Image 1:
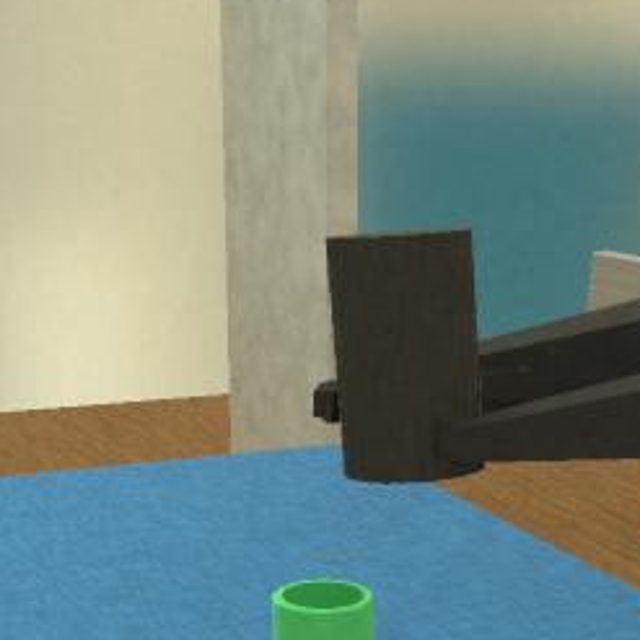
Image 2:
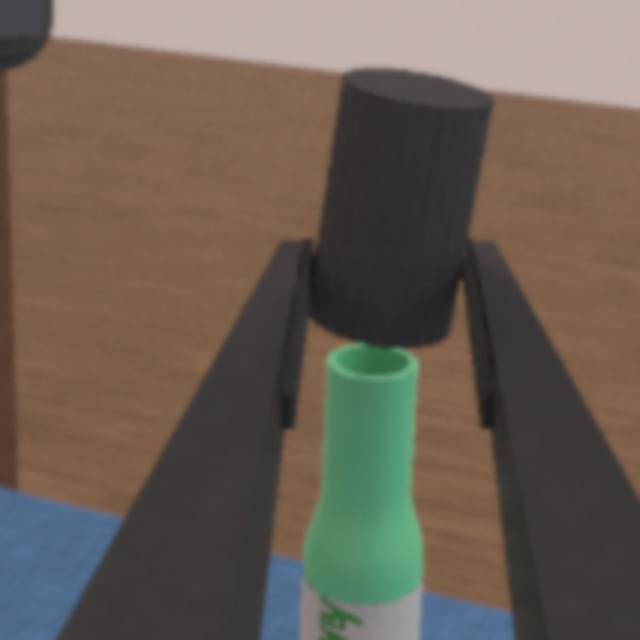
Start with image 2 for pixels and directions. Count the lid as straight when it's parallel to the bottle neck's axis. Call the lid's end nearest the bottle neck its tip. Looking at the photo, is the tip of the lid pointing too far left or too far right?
It's pointing too far left.
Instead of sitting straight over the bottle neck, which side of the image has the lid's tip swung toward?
Left
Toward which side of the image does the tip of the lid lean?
Left
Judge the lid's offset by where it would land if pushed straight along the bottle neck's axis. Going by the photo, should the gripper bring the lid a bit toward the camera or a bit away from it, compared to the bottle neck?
A bit away from the camera, 17.1 mm.
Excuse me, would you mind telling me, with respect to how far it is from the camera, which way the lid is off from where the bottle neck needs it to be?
Too near the camera
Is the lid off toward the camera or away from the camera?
toward the camera
